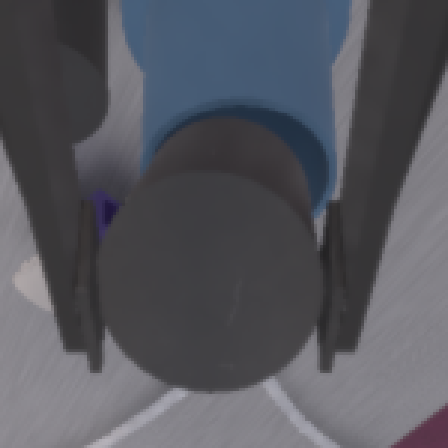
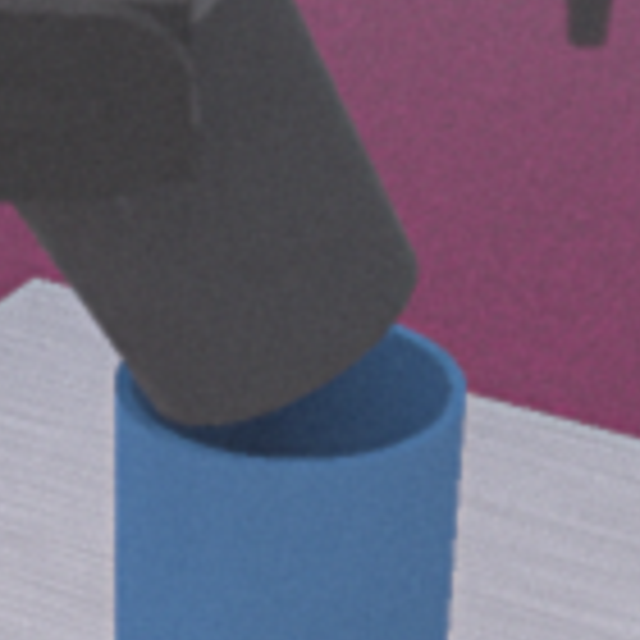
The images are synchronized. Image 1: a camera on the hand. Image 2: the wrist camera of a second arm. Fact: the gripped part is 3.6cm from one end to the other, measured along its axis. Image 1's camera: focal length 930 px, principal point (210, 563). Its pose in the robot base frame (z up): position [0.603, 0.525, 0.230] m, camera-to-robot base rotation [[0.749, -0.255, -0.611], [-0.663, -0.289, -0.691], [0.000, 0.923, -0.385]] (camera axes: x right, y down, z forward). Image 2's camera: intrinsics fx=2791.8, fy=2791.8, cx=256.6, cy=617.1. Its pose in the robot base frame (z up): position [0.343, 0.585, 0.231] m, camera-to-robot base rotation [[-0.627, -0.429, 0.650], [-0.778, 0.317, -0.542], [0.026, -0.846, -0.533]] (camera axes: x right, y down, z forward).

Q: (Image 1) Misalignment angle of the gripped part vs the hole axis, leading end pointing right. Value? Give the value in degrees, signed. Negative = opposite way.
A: 4
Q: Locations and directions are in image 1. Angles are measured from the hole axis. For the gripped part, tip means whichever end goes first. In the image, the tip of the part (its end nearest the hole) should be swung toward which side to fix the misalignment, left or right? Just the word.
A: left
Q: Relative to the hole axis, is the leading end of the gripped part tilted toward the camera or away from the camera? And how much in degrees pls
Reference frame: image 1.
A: Away, 29°
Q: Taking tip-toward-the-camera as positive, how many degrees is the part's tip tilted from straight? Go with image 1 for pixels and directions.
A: -29 degrees
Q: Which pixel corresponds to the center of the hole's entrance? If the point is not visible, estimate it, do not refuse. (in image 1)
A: (238, 180)
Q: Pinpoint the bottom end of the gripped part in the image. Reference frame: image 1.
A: (225, 208)
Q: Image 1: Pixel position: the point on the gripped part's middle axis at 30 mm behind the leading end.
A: (211, 275)
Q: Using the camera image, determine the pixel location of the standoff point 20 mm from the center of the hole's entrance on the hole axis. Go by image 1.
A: (240, 273)
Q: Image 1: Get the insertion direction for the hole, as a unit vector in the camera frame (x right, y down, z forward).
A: [0.00, -0.92, 0.39]
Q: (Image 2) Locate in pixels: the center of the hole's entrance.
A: (290, 381)
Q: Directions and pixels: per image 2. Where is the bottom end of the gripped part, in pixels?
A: (282, 326)
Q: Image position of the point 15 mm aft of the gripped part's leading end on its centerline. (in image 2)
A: (208, 199)
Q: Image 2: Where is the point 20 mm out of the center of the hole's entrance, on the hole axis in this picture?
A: (297, 189)
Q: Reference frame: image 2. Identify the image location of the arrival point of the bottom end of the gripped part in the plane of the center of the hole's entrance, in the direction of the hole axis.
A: (280, 393)
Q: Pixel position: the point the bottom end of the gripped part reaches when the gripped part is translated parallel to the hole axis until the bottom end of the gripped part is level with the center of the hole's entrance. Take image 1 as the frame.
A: (225, 176)
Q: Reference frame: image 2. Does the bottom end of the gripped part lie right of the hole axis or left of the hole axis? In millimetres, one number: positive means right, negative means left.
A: -0.9
